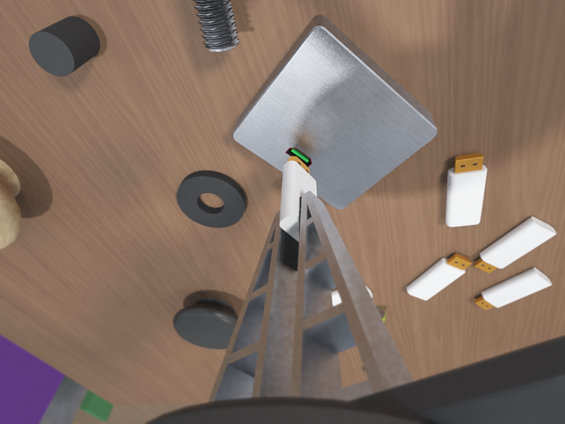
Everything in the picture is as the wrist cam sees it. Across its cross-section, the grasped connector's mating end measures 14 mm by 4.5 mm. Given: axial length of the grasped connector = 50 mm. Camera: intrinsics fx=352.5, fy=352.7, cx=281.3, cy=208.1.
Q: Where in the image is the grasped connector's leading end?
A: (299, 165)
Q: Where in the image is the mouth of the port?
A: (299, 156)
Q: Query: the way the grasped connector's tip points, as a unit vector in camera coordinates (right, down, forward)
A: [0.04, -0.64, 0.76]
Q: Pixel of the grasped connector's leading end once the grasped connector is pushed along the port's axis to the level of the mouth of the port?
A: (300, 156)
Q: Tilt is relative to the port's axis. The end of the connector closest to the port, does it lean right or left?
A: It leans left.
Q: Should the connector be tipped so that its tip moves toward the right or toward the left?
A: Its tip should move toward the right.
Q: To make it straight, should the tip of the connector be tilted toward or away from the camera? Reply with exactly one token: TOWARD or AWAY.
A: TOWARD
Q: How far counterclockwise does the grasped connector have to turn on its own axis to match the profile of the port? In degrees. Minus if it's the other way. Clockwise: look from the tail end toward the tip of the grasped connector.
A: 10
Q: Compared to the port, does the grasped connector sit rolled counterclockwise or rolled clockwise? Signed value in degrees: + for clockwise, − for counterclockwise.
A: 10
